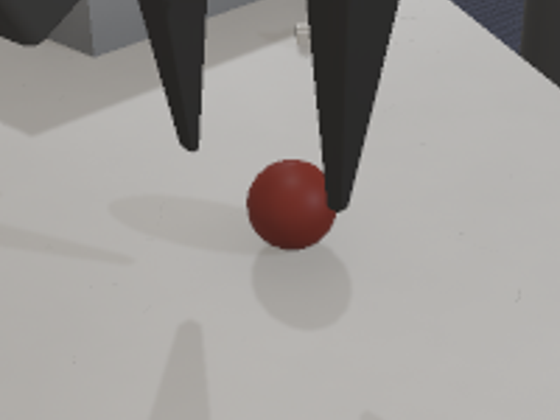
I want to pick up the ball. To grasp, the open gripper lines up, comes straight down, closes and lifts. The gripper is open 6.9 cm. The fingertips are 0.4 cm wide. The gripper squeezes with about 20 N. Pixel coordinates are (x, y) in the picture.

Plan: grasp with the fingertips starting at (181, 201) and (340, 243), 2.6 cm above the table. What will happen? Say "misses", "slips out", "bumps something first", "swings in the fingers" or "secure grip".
misses
